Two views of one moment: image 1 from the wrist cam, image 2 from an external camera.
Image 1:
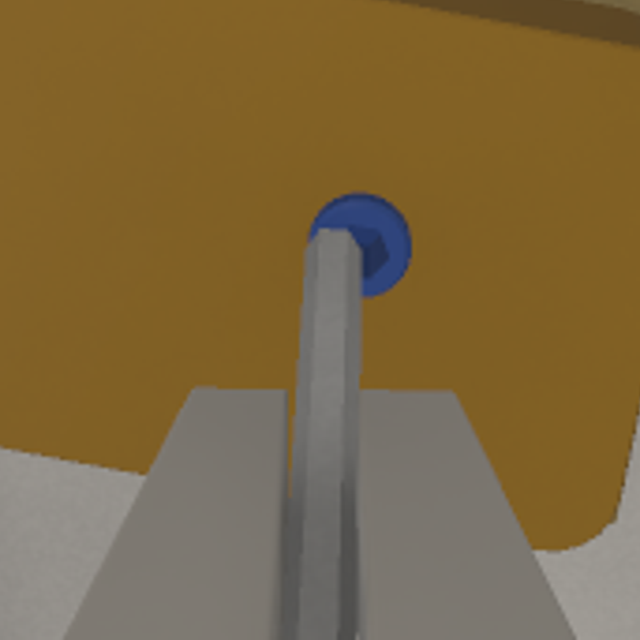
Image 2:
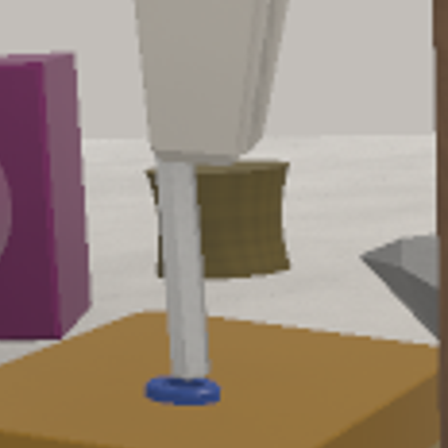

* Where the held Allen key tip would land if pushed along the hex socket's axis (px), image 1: [333, 245]
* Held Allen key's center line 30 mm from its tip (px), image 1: [321, 559]
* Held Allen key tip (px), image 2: [191, 376]
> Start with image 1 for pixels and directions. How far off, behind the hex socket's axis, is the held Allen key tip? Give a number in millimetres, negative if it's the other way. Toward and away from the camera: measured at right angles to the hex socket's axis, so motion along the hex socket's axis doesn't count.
-0.4
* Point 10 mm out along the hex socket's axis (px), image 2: [188, 295]
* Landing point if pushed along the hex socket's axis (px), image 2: [191, 379]
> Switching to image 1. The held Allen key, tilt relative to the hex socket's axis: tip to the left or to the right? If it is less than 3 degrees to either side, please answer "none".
none
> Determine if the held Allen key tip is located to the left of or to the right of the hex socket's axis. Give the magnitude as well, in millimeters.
Left, 2.1 mm
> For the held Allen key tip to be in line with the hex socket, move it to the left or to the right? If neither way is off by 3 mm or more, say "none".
none
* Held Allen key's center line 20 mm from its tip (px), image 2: [178, 200]
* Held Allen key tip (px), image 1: [333, 248]
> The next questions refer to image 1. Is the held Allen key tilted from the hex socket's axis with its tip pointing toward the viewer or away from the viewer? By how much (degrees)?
Toward, 8 degrees
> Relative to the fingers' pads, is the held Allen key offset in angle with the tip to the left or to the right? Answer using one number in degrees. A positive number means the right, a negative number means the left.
+1
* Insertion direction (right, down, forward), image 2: [-0.08, 0.98, 0.17]
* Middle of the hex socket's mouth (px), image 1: [359, 251]
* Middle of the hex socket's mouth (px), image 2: [183, 383]
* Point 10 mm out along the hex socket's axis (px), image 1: [359, 320]
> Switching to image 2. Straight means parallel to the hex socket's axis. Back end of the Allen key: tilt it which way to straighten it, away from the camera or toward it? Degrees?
Toward the camera, 2°
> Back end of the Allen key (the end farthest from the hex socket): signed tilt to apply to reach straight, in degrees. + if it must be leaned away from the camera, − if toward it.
-2°
